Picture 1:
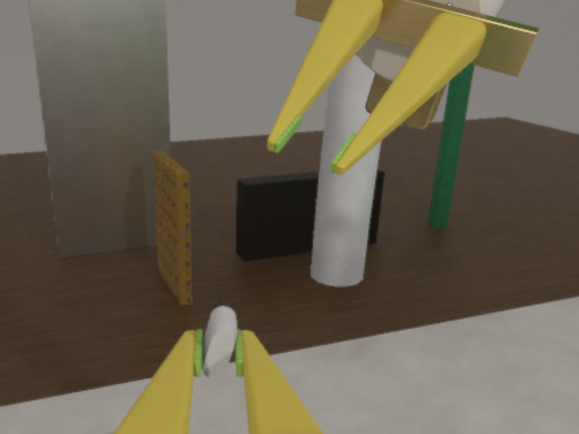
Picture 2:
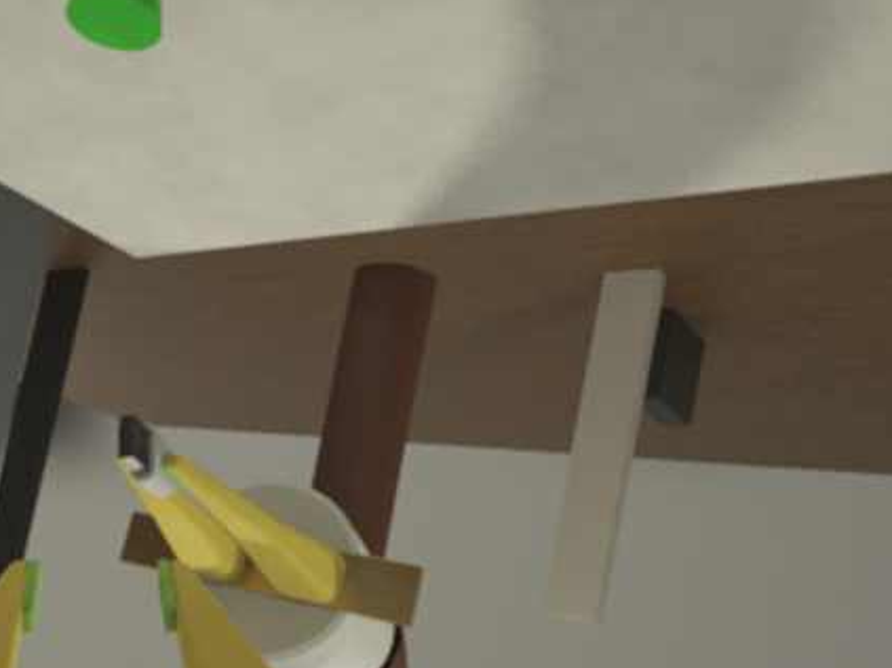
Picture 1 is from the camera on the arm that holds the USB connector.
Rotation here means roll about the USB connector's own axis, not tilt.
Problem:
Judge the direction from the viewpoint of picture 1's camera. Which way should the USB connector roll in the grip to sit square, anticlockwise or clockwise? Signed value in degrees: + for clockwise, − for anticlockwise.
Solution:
-16

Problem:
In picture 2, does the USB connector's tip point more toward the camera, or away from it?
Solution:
Toward

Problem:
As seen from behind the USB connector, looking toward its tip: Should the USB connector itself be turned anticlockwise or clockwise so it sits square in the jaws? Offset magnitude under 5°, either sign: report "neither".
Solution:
Anticlockwise
